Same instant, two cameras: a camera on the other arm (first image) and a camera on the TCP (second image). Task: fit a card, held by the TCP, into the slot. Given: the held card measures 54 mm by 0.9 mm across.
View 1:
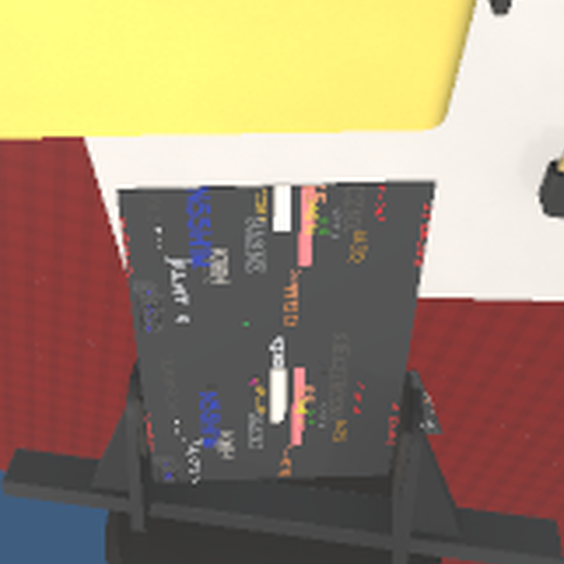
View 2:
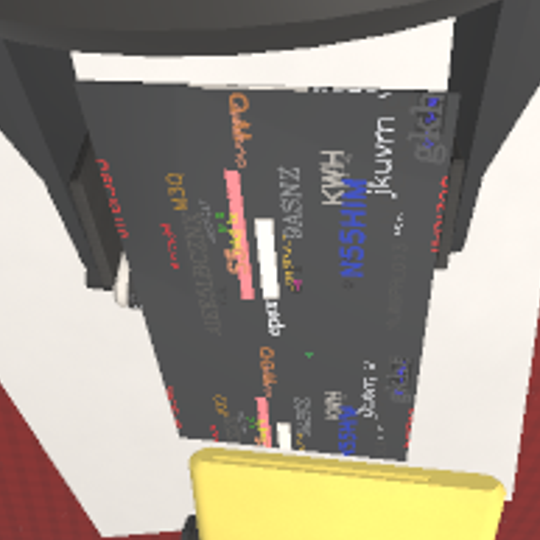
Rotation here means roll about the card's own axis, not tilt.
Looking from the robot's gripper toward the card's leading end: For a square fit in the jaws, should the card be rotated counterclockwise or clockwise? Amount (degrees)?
10 deg counterclockwise

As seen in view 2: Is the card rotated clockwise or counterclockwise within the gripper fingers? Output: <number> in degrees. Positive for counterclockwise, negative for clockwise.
-10
